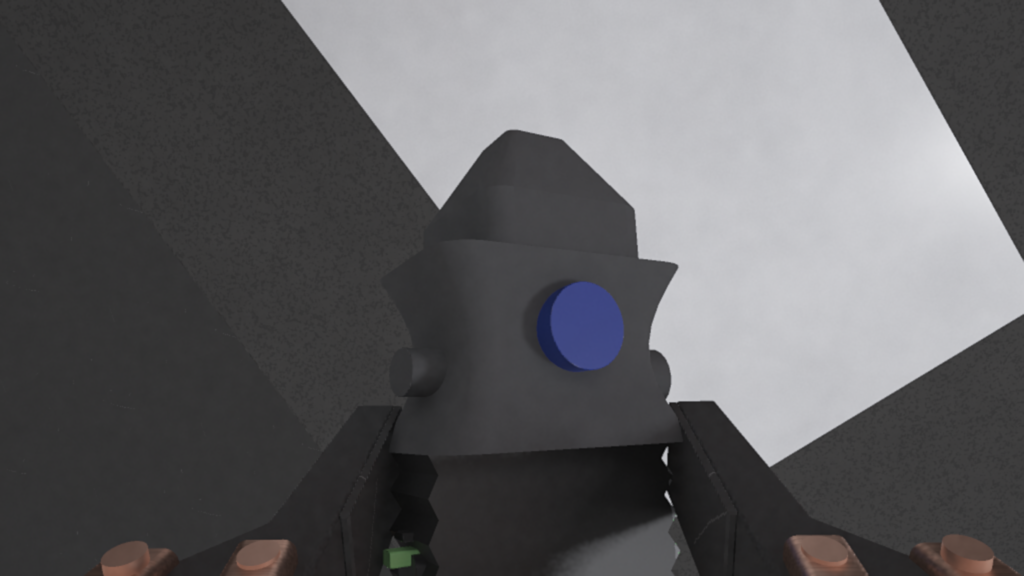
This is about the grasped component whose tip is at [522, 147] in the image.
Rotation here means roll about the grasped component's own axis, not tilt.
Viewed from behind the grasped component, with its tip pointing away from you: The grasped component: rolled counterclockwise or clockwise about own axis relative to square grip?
Clockwise
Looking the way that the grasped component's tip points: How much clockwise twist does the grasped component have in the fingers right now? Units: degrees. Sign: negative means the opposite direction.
31
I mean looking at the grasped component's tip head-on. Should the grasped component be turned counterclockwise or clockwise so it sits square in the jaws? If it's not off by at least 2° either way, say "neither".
Clockwise
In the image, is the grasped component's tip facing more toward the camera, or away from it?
Away
